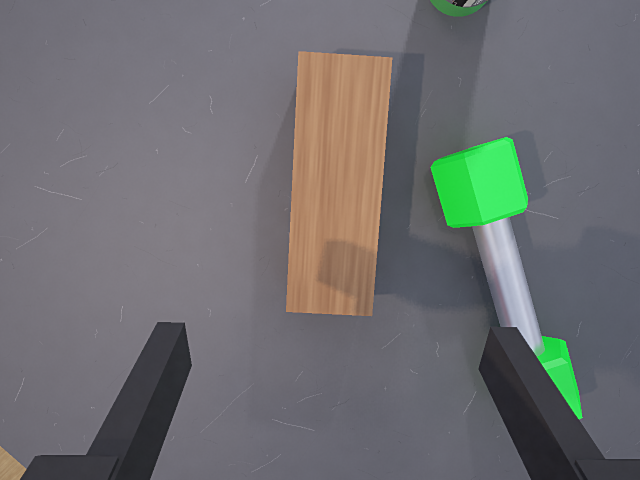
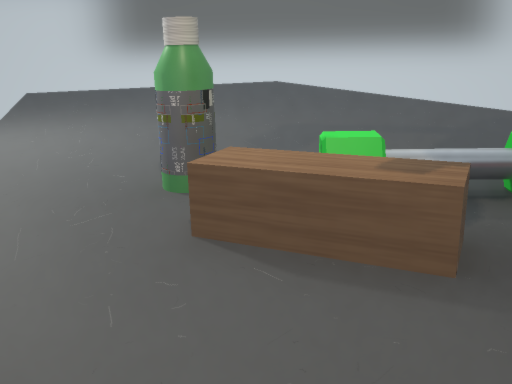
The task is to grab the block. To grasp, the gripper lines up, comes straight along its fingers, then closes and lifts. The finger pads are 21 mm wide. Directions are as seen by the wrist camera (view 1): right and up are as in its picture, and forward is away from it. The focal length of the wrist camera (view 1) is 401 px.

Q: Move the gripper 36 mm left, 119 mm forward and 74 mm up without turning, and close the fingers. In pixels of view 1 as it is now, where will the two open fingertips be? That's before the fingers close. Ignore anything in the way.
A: (193, 186) and (357, 189)

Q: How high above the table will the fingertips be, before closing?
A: 23 mm

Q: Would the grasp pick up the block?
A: No
